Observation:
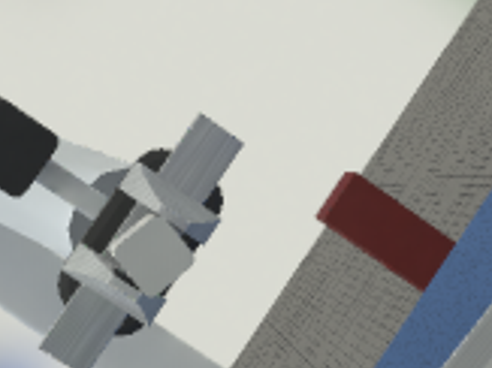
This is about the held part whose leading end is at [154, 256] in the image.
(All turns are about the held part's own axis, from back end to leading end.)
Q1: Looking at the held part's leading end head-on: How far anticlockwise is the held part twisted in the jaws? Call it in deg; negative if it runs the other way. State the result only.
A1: -17
